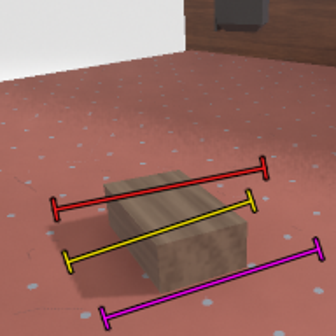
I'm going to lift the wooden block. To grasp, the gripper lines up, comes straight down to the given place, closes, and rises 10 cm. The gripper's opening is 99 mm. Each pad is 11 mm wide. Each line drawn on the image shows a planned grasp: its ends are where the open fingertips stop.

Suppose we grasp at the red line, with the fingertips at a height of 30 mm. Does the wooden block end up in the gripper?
No.
